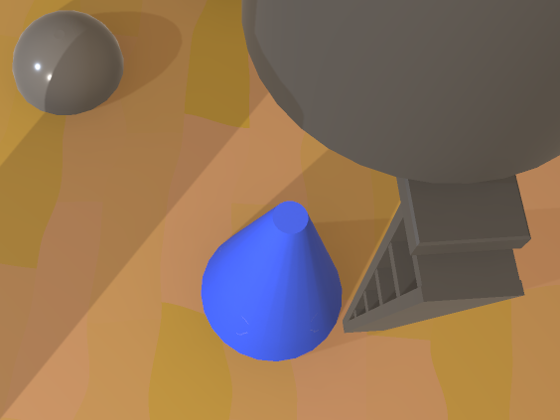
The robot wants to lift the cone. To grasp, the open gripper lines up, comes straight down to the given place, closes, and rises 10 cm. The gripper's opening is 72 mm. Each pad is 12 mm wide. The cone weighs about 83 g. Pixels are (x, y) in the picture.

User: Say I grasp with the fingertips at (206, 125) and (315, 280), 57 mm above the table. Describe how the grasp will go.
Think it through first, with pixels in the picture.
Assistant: Way in: clear.
The fingers overlap it by 25 mm from their tips.
Width at the pads: 25 mm
Once gripped, the pads press on it about 15° from head-on.
Weight: about 83 g
Center of mass: (276, 272), 2 mm horizontally from the middle of where it's gripped
The pads can hold that.
Answer: It's held firmly, and lifts cleanly.
